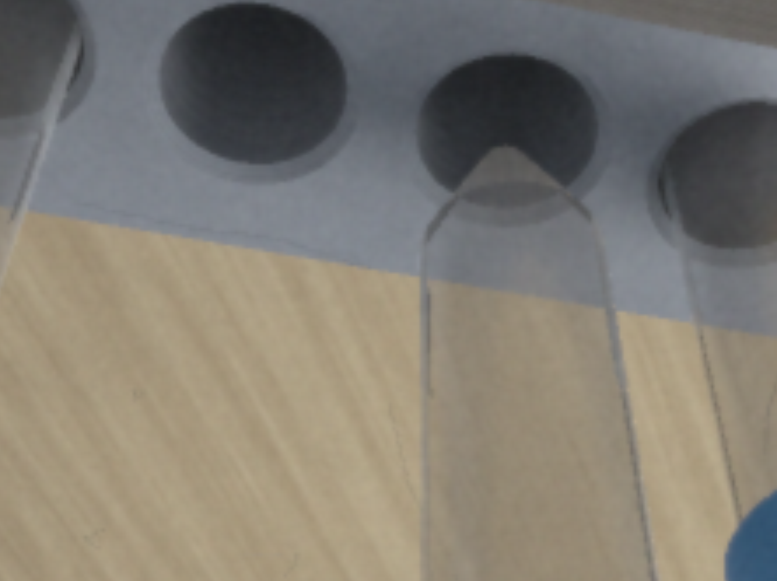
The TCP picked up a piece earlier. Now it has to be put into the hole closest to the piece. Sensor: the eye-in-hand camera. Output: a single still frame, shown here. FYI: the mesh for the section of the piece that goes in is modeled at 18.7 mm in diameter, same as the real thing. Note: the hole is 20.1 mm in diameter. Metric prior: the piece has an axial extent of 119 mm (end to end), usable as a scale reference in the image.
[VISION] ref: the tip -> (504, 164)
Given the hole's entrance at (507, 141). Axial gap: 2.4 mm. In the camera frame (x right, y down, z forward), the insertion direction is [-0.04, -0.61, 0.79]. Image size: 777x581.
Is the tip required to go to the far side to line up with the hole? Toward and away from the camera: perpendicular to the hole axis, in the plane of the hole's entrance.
No
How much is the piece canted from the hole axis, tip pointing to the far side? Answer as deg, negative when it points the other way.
0.0
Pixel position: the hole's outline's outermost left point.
(416, 148)
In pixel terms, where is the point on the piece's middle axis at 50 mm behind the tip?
(533, 497)
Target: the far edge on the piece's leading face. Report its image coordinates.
(505, 181)
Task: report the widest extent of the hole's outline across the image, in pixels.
184 px
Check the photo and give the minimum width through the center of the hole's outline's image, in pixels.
154 px
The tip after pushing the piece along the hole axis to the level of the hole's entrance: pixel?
(503, 151)
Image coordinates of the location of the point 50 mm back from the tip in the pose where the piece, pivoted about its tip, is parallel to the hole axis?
(529, 497)
